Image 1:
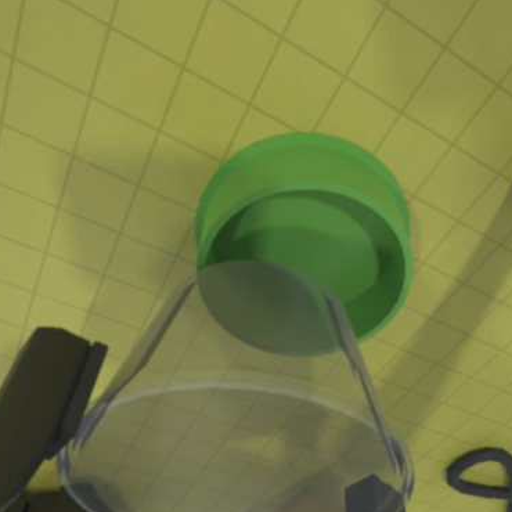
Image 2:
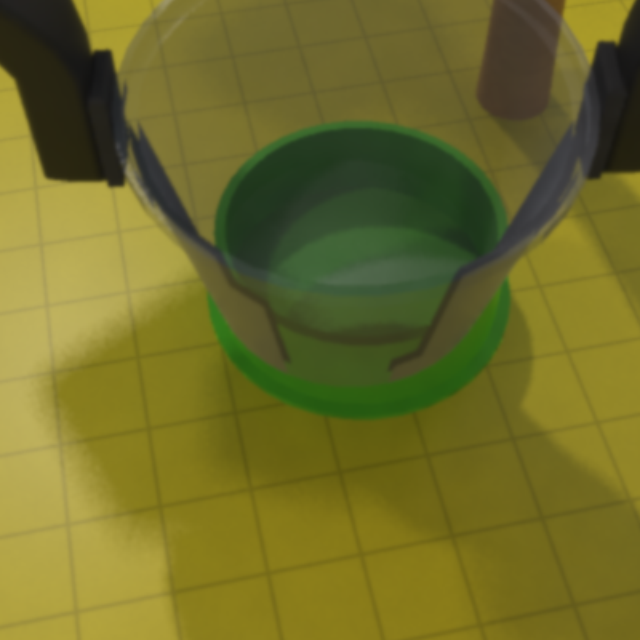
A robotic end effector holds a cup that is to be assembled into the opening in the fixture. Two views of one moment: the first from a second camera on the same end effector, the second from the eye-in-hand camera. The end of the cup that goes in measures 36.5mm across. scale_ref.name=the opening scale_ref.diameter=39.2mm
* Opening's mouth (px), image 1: (306, 281)
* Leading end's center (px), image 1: (257, 333)
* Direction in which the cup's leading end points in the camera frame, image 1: [0.00, -0.73, 0.69]
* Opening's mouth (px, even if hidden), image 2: (361, 224)
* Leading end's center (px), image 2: (349, 265)
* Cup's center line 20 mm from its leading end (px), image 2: (352, 170)
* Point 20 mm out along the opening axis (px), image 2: (365, 124)
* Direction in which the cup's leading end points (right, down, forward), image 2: [0.01, 0.56, 0.83]
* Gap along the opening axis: 6.1 mm
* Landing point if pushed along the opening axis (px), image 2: (348, 293)
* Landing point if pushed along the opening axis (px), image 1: (258, 313)

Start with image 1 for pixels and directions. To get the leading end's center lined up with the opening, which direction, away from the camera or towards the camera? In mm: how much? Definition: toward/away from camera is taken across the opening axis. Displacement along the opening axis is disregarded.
8.2 mm towards

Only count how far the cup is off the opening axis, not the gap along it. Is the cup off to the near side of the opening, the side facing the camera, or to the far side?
far

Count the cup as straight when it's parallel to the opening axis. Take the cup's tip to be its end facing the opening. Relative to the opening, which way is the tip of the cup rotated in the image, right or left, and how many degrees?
Right, 3 degrees

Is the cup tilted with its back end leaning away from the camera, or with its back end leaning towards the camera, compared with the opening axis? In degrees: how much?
3 deg away

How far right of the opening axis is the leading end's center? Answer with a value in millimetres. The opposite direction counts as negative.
-9.6

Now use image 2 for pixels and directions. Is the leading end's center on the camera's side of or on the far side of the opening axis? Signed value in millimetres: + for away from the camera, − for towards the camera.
-12.5

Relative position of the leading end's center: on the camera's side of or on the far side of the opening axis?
Camera's side
